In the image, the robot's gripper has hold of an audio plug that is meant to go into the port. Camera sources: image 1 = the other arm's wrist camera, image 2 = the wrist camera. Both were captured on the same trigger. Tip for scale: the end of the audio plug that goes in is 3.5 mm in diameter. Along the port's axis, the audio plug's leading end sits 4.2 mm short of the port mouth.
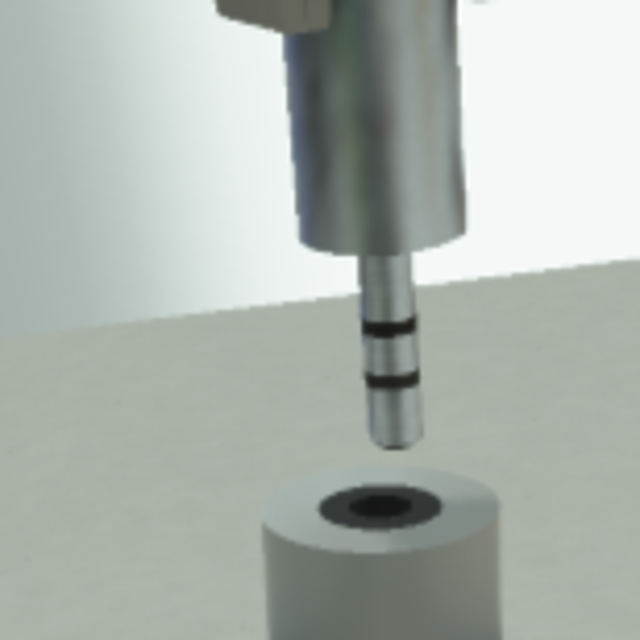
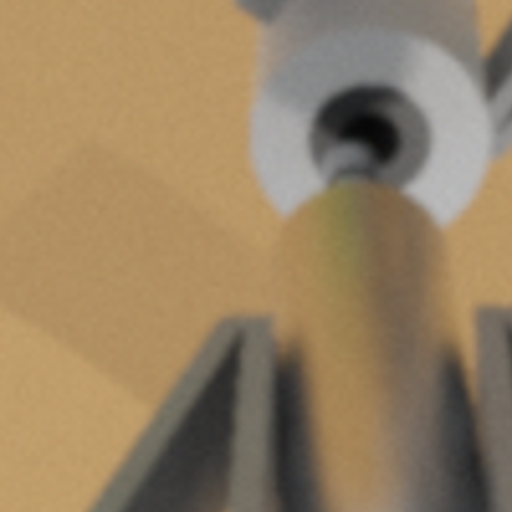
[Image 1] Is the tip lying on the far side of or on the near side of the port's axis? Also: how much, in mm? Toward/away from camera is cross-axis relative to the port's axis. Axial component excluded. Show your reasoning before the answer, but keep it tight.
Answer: Image 1: tip at x=396, y=443, port at x=380, y=507
Image 2: tip at x=350, y=164, port at x=370, y=140
Let g be the gap along the axis, d the offset away from image 1's camera, and s the offset to the right in image 1
s ≈ 1.2 mm
In image 1 it looks 4.1 mm out along the axis: 0.93 g + 0.36 d = 4.1
In image 2 it looks 1.5 mm out along the axis: 0.41 g + 0.76 d - 0.51 s = 1.5
Solving: g = 4.2 mm, d = 0.5 mm
So: 0.5 mm to the far side
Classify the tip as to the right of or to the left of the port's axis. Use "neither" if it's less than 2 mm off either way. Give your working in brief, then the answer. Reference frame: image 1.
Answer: Tip at x=396, y=443, port at x=380, y=507
Gap along the axis ≈ 4.2 mm
Pushed straight in, it lands at x=398, y=503
Its miss has a component of 18.3 px right
Scale that way ≈ 15.53 px/mm
Offset = 18.3 / 15.53 = 1.2 mm
So: neither
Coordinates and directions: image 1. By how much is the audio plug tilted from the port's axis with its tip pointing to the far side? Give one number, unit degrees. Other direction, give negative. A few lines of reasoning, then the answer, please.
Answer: If it were straight, the audio plug would be seen about 70° from end-on
It's seen about 69° from end-on
Its back end leans 70 - 69 = 1° to the near side, so its tip points to the far side
So: 1
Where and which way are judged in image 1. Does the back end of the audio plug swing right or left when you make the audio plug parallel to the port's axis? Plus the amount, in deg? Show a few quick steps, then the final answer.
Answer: Tip at x=396, y=443
20 mm back along its center line: x=376, y=136
If it were straight, that would be at x=388, y=134
The difference has a component of 11.5 px left
At about 16.54 px/mm, that's 11.5 / 16.54 = 0.7 mm
Its back end leans asin(0.7 / 20) = 2° that way, so its tip points right
So: 2 degrees right
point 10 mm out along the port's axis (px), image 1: x=375, y=359
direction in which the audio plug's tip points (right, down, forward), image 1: [0.07, 0.91, 0.41]
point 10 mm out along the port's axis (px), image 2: x=371, y=207
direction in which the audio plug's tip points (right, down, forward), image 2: [-0.05, -0.41, 0.91]
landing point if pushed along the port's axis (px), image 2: x=350, y=137
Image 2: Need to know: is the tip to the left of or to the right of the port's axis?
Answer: left
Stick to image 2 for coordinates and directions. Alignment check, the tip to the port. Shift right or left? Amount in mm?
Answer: 1.3 mm right
